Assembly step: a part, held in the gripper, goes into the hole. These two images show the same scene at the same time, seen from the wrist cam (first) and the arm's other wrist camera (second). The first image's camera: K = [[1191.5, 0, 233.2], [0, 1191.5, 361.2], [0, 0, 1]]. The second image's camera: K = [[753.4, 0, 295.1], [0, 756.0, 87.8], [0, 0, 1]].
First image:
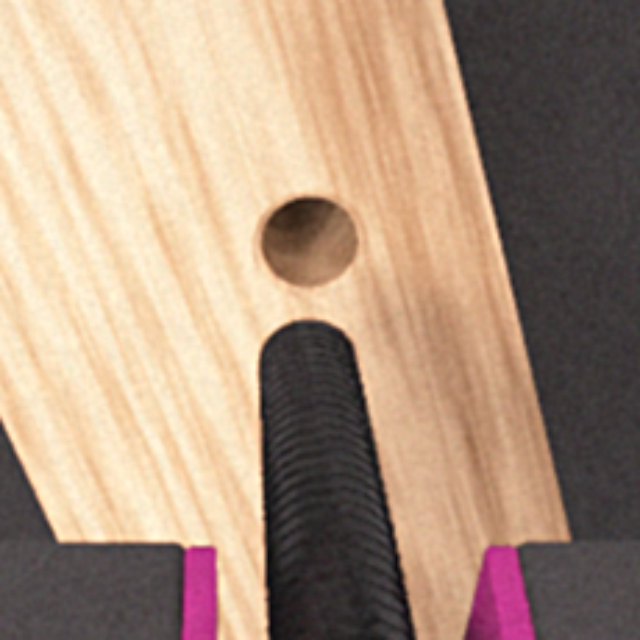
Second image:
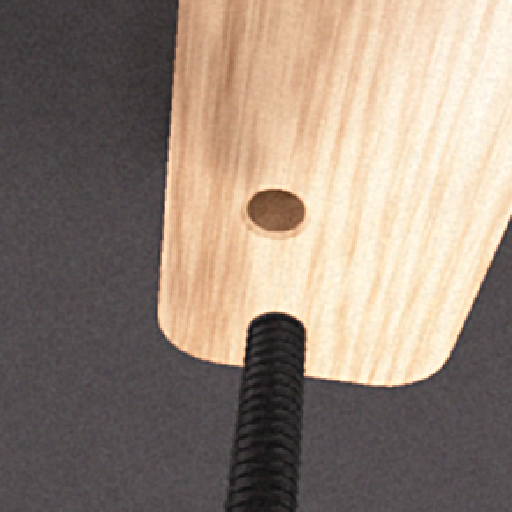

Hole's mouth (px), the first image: [310, 246]
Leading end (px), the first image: [306, 361]
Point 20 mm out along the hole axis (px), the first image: [324, 337]
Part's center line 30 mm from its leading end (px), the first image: [336, 602]
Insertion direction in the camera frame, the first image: [0.00, -0.44, 0.90]
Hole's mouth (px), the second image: [275, 214]
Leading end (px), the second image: [277, 329]
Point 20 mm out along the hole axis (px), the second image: [263, 323]
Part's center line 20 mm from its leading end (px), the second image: [263, 485]
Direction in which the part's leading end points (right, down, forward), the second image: [0.06, -0.57, 0.82]
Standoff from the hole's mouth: 21.4 mm
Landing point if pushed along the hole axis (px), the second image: [288, 212]
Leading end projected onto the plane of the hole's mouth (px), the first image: [294, 260]
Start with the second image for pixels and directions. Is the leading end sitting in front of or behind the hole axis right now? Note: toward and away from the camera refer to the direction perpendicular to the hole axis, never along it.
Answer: In front
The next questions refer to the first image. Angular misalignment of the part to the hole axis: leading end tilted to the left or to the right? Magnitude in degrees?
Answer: 0 degrees
